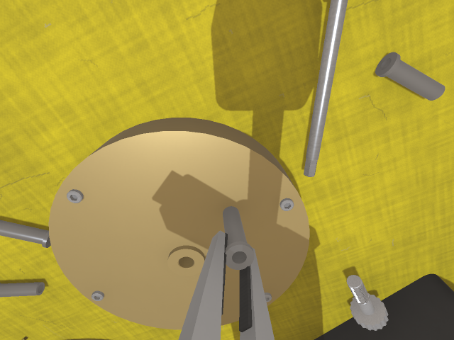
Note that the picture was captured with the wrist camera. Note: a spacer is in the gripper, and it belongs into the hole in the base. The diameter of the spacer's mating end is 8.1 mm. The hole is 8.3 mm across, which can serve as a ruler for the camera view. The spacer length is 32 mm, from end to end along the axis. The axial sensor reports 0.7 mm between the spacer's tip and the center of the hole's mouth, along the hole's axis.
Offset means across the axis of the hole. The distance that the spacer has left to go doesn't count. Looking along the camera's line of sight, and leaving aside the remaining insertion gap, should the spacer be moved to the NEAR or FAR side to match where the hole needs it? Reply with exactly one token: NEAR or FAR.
FAR

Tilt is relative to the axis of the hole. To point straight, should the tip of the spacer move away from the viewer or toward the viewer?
toward

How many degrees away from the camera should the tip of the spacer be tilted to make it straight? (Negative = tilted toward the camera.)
-7°

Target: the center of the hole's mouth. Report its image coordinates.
(186, 263)

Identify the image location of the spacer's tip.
(230, 213)

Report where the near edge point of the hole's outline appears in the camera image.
(186, 257)

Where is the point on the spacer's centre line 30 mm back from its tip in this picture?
(238, 254)

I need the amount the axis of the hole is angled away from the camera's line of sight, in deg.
47°

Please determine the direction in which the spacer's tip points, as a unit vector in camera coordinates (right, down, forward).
[-0.08, -0.32, 0.94]

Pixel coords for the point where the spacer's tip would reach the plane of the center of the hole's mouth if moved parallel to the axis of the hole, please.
(230, 212)

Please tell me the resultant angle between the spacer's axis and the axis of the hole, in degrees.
7°
